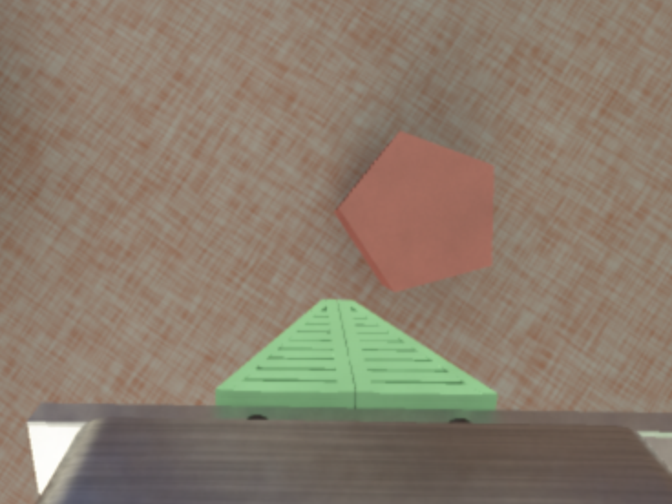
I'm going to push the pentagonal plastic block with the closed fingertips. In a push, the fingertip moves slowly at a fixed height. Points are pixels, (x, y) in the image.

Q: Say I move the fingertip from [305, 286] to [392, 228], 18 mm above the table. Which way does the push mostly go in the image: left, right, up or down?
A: right

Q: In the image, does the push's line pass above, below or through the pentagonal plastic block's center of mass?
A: Through it

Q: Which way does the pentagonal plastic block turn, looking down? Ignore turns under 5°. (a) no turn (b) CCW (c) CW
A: a
